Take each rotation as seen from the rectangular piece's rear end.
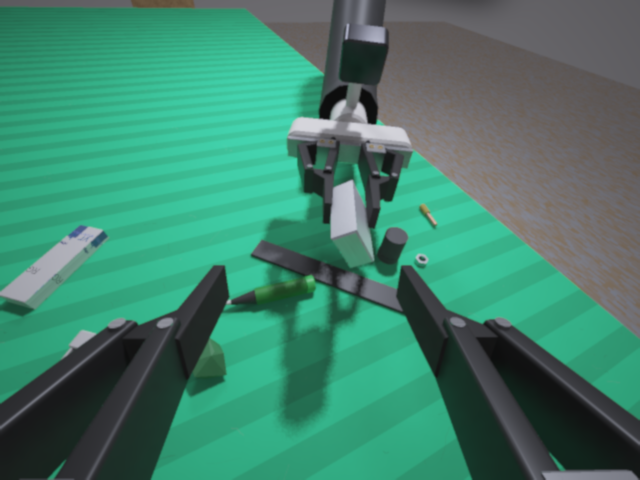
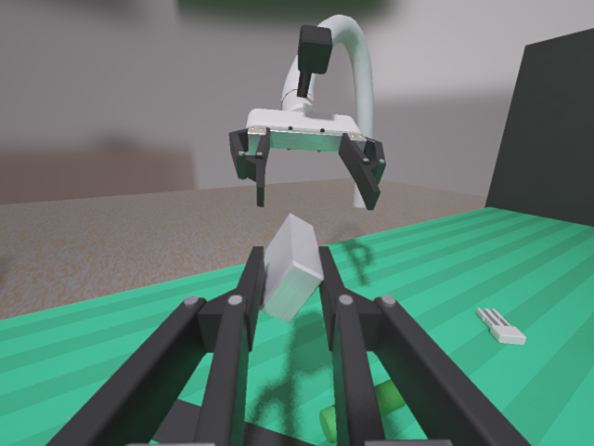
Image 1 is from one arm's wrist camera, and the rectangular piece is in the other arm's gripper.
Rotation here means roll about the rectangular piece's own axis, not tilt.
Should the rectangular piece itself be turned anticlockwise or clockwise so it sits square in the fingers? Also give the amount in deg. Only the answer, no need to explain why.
32° anticlockwise

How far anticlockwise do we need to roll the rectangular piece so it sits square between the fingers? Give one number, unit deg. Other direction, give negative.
32
